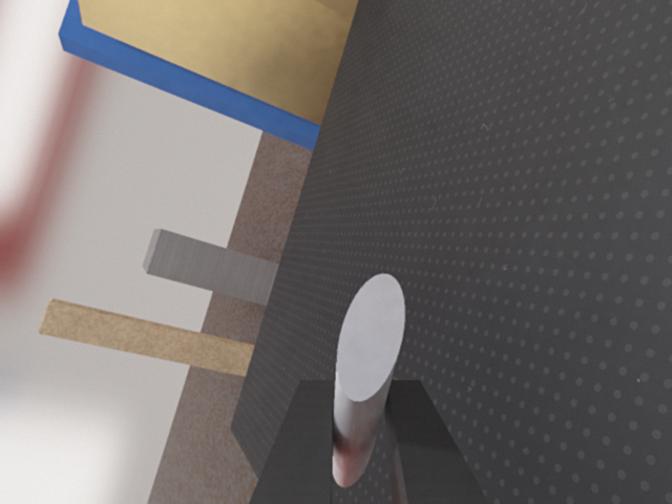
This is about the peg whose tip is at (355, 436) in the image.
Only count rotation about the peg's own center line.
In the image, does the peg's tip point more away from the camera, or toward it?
Away
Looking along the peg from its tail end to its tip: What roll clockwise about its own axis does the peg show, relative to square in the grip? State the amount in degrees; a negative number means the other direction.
+15.0
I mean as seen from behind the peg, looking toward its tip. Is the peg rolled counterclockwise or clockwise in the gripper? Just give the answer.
Clockwise
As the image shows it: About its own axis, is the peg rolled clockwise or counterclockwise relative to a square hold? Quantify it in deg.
15.0° clockwise
